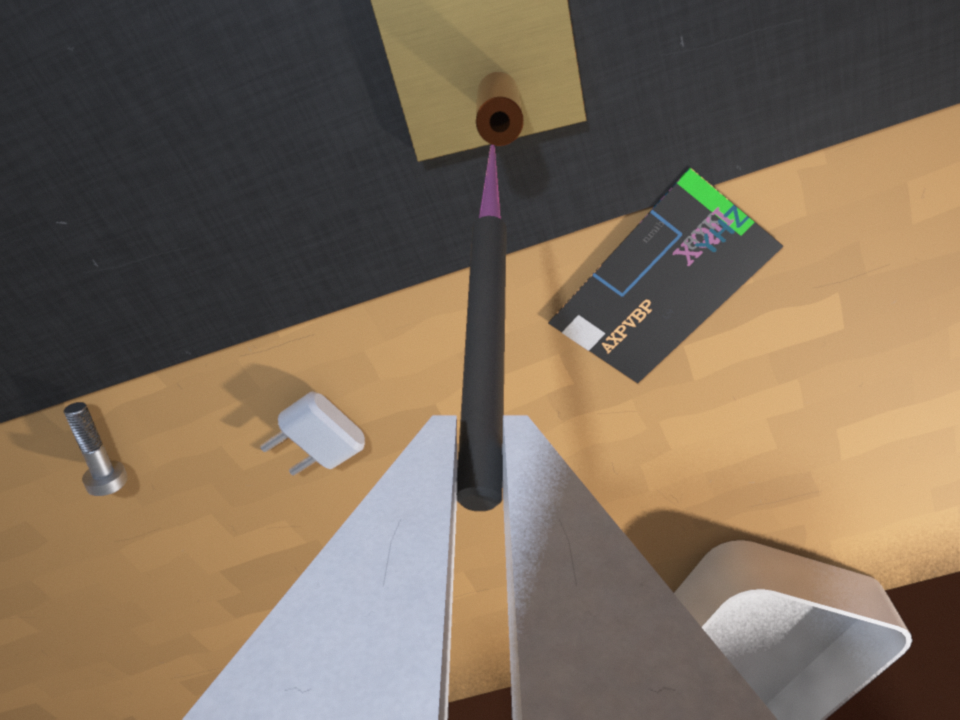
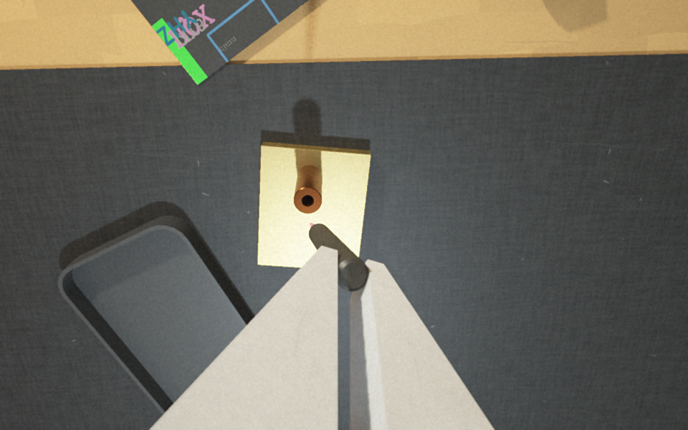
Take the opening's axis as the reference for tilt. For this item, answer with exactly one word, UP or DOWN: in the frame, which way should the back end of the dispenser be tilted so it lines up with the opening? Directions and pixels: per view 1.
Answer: UP
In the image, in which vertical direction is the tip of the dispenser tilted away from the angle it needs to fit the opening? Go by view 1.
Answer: Up
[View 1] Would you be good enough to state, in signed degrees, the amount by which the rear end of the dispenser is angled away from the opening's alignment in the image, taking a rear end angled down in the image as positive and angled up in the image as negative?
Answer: +18°
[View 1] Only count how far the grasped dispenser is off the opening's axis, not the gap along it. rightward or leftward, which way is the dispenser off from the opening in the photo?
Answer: leftward
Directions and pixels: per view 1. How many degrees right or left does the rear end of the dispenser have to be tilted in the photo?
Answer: 2° right.
